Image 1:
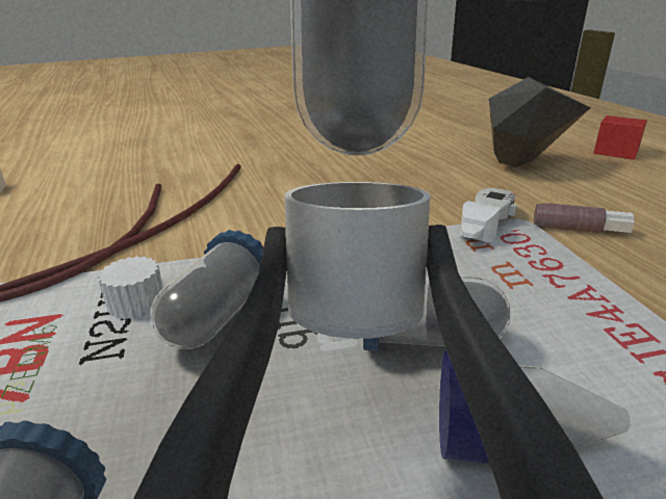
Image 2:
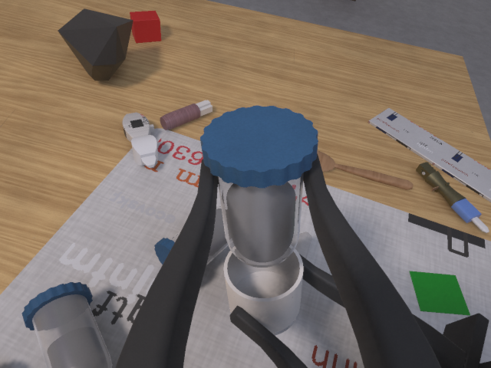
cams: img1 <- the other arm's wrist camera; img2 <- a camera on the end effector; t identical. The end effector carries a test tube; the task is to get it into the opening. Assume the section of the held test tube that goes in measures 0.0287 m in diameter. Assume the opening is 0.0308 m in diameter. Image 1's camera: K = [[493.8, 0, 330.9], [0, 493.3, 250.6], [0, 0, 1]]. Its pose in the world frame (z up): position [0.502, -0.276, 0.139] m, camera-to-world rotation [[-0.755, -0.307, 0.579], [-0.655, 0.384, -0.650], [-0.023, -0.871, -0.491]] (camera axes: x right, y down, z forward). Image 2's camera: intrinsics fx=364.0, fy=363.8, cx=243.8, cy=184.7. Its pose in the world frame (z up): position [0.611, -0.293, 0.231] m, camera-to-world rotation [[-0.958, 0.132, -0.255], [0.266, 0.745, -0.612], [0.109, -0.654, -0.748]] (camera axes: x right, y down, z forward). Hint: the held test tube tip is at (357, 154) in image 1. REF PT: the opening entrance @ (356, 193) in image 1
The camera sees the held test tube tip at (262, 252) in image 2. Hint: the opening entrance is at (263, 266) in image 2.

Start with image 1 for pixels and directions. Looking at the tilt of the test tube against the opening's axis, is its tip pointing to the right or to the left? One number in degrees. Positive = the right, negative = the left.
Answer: 0

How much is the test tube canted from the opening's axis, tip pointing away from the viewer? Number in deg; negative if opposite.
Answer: 0
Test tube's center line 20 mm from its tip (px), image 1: (358, 60)
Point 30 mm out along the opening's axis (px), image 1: (358, 56)
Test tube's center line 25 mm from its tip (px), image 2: (261, 209)
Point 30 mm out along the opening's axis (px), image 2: (261, 217)
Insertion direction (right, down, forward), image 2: [0.05, 0.75, 0.66]
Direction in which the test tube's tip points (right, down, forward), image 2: [0.05, 0.75, 0.66]
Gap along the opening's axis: 9 mm
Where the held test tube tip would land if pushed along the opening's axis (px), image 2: (263, 266)
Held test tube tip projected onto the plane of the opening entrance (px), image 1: (356, 193)
